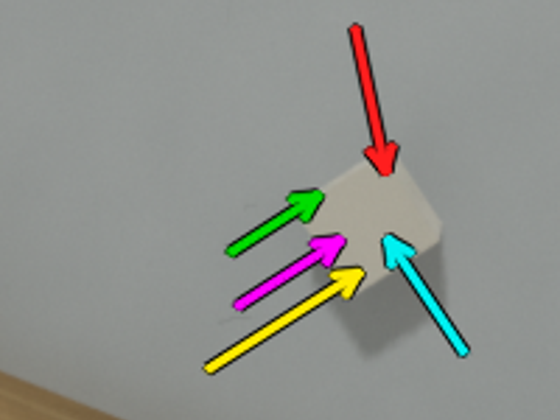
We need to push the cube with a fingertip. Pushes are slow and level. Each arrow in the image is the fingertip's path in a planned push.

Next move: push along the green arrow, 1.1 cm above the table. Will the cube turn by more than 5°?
Yes
